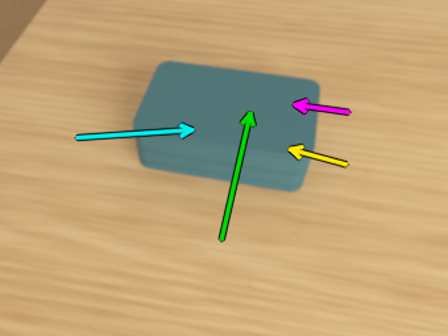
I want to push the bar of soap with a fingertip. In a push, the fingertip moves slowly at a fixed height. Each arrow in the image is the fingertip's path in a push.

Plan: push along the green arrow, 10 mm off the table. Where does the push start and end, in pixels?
From (221, 239) to (250, 113)

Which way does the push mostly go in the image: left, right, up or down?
up

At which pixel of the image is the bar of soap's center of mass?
(227, 123)

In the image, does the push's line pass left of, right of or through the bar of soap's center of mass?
Right of it

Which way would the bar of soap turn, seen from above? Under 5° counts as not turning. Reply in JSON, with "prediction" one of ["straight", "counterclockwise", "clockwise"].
{"prediction": "counterclockwise"}
